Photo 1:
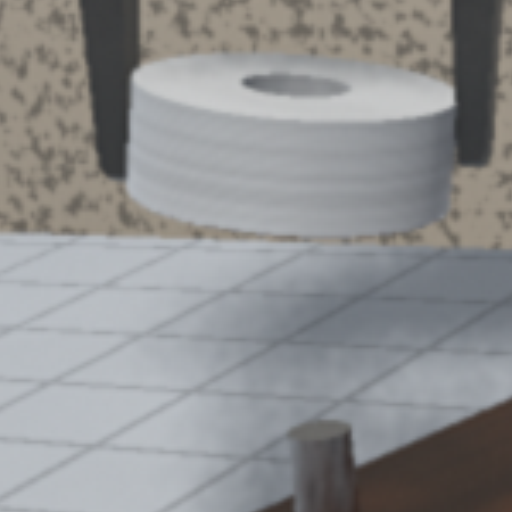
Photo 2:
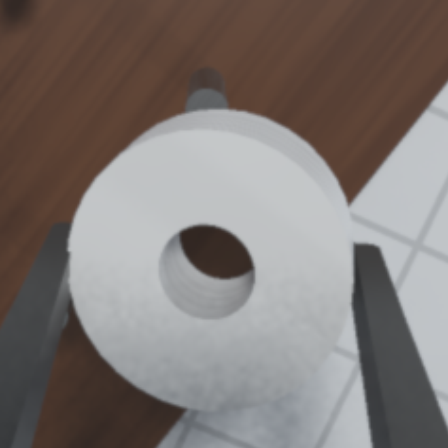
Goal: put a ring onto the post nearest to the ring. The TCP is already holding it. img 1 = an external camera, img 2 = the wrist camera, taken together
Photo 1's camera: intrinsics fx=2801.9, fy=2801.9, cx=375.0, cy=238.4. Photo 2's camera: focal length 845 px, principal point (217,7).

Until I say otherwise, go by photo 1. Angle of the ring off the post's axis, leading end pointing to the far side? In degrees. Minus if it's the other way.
2
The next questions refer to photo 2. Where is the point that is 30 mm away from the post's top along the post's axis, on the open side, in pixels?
(206,145)
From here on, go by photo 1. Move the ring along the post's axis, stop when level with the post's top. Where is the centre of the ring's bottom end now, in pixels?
(311,395)
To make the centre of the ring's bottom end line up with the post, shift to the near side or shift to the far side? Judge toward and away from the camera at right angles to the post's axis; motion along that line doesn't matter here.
near side
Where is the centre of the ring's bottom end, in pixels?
(288,197)
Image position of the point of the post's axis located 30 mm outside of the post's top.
(295,218)
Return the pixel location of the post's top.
(318,430)
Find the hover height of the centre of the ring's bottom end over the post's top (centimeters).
2.94 cm
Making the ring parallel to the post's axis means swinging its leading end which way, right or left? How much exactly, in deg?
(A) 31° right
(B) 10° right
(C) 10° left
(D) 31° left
B
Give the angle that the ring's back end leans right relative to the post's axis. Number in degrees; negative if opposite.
10
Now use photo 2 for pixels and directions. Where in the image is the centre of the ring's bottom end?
(222,236)
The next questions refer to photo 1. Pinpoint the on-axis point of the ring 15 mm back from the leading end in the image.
(295,92)
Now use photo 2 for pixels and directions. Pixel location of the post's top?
(206,109)
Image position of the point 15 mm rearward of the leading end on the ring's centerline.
(207,269)
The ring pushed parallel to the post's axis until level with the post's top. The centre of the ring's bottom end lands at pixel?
(219,187)
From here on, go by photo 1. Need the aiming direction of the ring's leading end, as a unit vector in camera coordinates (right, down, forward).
[-0.07, 0.97, 0.25]
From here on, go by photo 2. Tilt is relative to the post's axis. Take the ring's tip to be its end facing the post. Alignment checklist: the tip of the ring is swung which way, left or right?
right
